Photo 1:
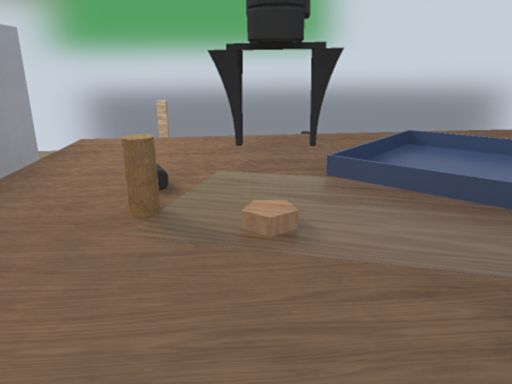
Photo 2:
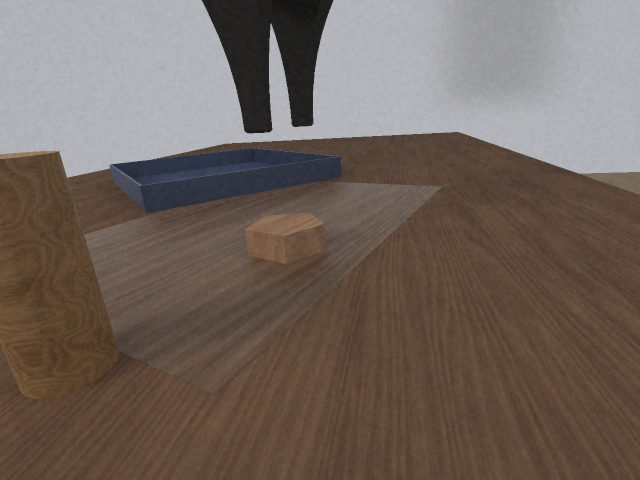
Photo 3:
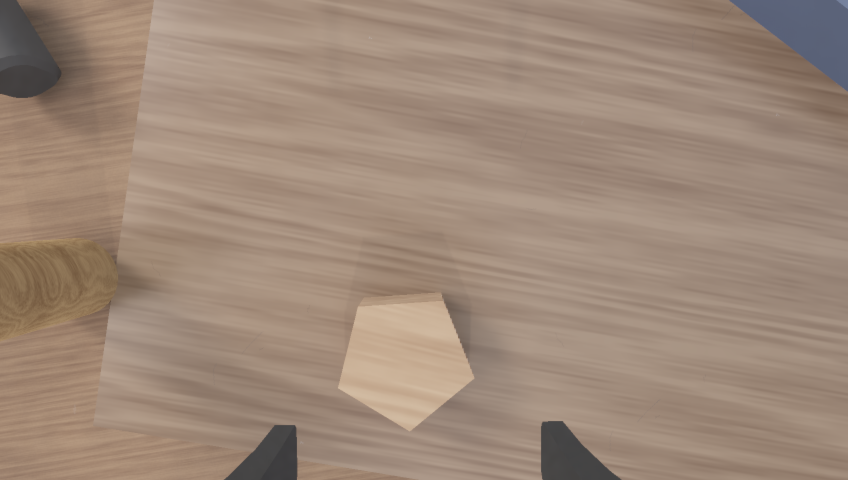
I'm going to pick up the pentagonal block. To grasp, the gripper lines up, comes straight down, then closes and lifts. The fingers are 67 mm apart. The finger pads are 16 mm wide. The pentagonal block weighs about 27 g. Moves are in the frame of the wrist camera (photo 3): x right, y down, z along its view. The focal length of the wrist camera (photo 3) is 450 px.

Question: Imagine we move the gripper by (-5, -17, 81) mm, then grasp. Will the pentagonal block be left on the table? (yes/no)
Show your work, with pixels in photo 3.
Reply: Open fingertips: (336, 329) and (484, 327)
Their height above the table: 5 mm
Way in: clear.
The fingers overlap it by 16 mm from their tips.
Width at the pads: 50 mm
Once gripped, the pads press on it about 20° from head-on.
Weight: about 27 g
Center of mass: (405, 353), 10 mm horizontally from the middle of where it's gripped
The pads can hold that.
Answer: no

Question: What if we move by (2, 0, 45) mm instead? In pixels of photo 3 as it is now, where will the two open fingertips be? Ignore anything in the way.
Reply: (336, 394) and (515, 392)

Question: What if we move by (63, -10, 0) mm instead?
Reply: (527, 414) and (770, 410)

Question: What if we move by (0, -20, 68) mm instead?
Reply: (342, 329) and (499, 327)

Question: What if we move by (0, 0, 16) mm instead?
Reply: (311, 427) and (527, 424)
